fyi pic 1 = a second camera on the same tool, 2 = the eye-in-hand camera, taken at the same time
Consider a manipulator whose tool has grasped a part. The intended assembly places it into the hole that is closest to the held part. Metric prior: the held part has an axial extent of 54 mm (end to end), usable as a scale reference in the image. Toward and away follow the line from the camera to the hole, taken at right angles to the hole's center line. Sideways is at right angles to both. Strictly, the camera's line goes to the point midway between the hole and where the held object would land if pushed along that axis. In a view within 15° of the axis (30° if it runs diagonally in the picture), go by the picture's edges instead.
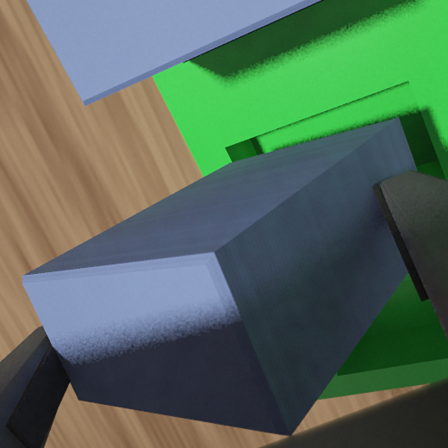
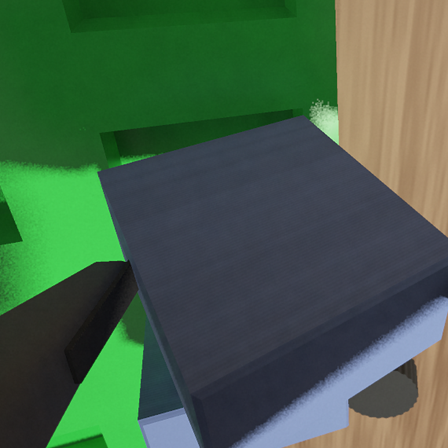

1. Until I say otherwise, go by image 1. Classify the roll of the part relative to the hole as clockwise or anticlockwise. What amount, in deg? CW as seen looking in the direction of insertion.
0 degrees
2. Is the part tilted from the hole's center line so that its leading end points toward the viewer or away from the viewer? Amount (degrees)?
7 degrees toward
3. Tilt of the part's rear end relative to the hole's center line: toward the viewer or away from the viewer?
away
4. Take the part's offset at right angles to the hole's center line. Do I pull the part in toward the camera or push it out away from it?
Pull it in toward the camera, 1 mm.
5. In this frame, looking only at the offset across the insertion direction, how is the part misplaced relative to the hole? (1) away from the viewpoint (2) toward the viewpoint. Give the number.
1
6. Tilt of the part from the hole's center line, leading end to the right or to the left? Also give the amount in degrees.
17 degrees right
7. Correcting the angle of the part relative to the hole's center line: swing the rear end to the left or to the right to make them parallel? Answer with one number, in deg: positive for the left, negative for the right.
-17
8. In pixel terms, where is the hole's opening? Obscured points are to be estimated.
[331, 164]
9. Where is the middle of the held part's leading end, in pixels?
[324, 191]
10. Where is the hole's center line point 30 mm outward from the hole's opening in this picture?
[301, 227]
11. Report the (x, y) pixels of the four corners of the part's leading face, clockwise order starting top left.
[236, 164], [397, 121], [433, 224], [268, 245]
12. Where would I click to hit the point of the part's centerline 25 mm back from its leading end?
[256, 245]
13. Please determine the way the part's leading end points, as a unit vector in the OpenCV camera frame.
[0.53, -0.32, 0.78]
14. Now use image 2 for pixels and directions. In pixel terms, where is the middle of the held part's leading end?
[216, 181]
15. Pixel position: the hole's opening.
[214, 165]
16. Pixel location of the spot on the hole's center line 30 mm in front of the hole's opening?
[223, 234]
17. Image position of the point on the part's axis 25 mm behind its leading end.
[264, 248]
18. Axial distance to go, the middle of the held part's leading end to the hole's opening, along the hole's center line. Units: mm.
11 mm
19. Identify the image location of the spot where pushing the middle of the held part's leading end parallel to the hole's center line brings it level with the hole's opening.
[213, 159]
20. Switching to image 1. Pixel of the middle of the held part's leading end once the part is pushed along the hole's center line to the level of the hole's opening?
[334, 170]
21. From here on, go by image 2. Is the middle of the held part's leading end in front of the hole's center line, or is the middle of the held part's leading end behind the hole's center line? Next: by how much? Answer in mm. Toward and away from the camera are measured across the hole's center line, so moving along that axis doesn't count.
2 mm in front
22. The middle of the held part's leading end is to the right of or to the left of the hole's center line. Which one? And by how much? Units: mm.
0 mm
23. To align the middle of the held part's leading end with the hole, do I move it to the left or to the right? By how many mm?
0 mm
